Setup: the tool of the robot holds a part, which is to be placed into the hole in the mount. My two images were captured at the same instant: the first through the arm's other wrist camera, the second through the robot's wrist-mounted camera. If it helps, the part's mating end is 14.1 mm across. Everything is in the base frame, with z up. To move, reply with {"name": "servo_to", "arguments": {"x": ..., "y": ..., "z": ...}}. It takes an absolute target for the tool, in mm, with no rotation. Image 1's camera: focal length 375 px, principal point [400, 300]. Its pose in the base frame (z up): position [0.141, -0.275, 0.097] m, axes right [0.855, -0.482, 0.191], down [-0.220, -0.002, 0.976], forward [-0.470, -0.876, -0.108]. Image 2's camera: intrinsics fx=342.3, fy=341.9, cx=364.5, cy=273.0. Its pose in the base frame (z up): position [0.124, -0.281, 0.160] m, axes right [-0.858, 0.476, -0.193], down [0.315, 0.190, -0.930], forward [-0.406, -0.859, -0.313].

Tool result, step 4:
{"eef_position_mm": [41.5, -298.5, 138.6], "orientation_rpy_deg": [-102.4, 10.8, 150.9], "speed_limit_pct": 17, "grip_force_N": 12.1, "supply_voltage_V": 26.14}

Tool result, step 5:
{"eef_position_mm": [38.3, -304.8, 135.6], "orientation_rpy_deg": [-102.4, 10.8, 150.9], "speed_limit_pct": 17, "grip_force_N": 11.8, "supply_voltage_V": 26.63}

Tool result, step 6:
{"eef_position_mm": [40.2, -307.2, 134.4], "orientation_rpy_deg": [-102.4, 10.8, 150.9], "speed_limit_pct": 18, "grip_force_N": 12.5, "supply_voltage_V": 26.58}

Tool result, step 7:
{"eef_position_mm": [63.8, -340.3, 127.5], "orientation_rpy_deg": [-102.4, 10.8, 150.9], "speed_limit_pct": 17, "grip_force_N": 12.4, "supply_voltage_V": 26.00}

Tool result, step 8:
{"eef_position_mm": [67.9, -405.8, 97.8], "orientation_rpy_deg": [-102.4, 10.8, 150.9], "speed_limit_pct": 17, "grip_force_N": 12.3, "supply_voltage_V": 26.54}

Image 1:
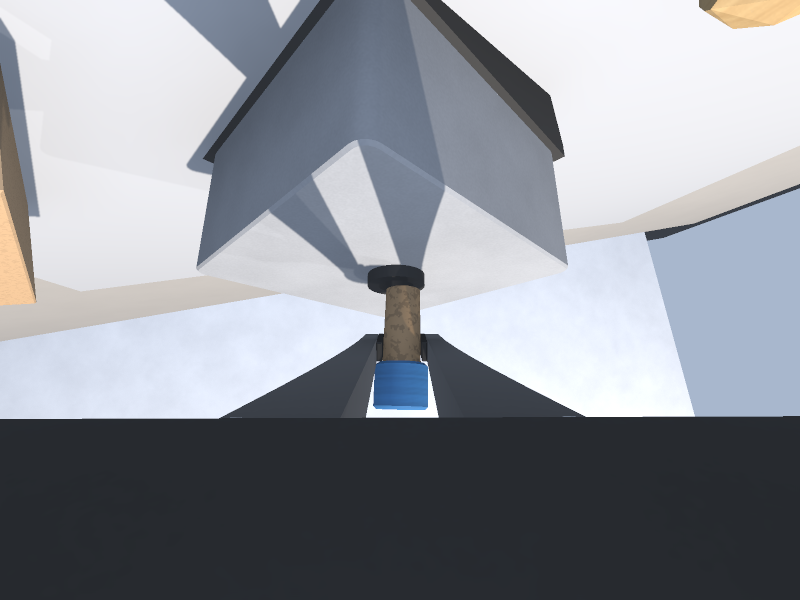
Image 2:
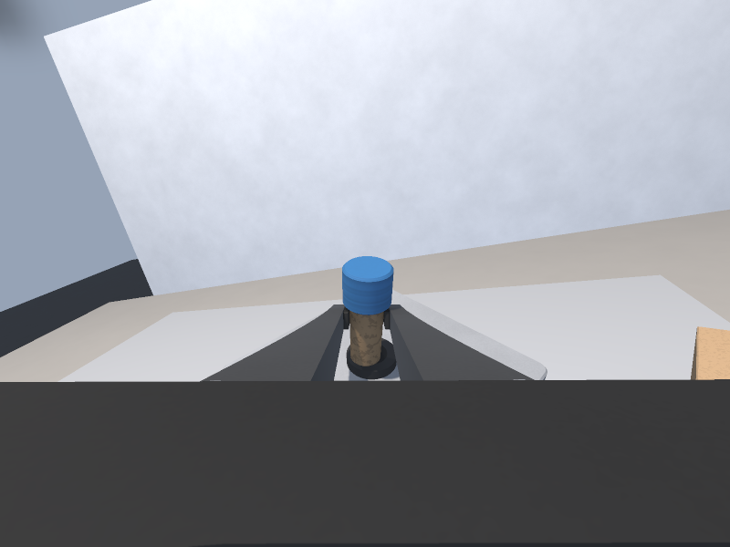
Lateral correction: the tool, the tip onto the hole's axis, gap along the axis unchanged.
{"name": "servo_to", "arguments": {"x": 62.5, "y": -409.3, "z": 98.4}}
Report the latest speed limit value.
17%
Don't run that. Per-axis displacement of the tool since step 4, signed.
[26.4, -107.3, -40.8]
